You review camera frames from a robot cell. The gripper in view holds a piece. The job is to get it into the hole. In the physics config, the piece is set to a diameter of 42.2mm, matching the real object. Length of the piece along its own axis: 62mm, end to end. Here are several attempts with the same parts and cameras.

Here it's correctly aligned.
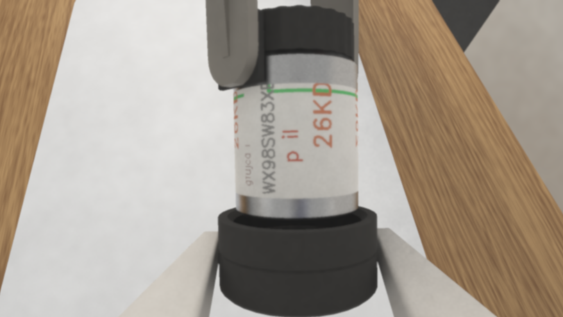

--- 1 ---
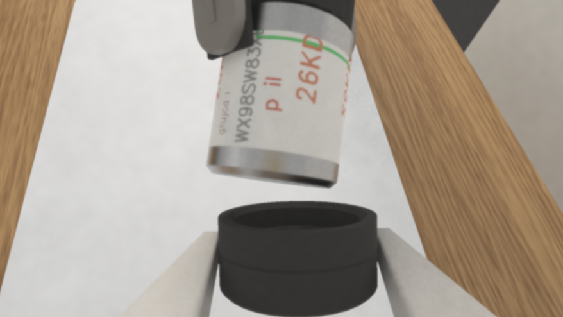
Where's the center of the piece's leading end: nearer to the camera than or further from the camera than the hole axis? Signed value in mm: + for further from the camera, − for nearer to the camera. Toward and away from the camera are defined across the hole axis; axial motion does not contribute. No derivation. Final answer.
-8.3
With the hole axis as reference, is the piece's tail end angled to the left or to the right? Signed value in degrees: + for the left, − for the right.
-8
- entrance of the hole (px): [296, 213]
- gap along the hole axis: 12.2 mm

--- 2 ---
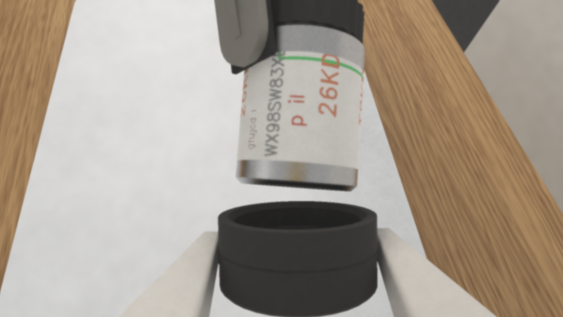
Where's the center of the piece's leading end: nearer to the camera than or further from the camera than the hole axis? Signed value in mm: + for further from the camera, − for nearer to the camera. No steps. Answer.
0.5
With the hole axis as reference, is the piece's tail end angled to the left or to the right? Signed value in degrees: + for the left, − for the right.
-5
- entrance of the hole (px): [296, 213]
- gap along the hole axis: 8.9 mm

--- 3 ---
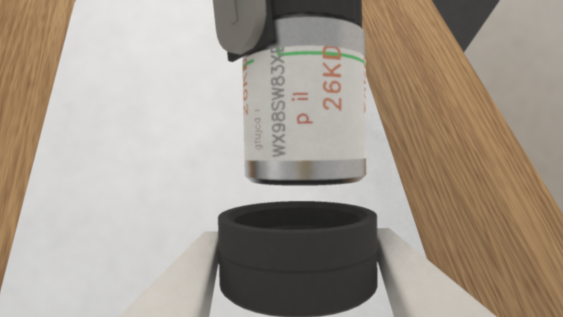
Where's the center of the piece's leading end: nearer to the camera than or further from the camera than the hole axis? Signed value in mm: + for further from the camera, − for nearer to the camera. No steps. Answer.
1.4
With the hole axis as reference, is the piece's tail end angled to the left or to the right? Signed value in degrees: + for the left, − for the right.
0
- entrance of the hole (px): [296, 213]
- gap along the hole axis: 11.4 mm

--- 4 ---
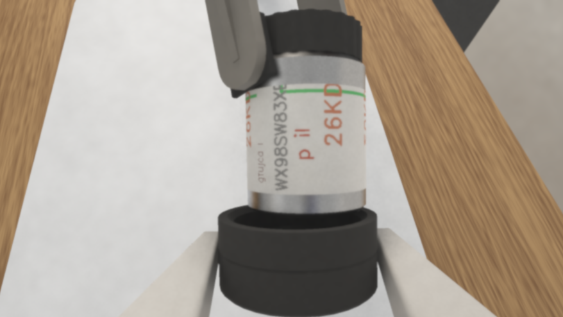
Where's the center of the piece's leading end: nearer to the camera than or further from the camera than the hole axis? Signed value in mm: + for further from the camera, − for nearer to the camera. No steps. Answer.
4.1
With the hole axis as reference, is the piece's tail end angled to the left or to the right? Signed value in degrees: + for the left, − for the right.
0
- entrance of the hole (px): [296, 213]
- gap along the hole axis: 1.2 mm

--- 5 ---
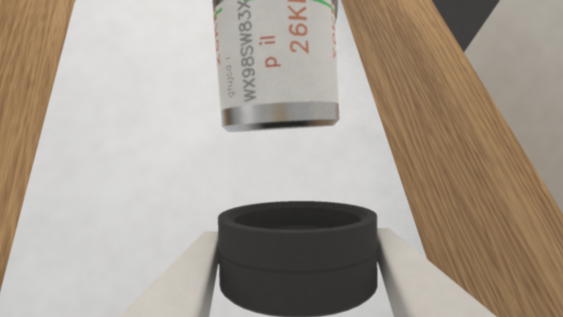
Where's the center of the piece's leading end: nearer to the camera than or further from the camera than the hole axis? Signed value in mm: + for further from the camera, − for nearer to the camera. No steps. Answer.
5.8
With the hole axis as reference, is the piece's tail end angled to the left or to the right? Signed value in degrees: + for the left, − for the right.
3
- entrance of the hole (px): [296, 213]
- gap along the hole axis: 29.7 mm

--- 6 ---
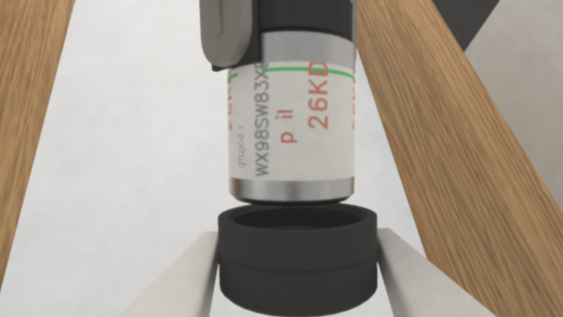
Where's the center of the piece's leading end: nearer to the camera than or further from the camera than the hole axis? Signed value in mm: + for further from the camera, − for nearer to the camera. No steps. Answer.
-2.6
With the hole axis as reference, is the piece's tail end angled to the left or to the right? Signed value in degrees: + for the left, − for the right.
-1
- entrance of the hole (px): [296, 213]
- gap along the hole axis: 6.2 mm
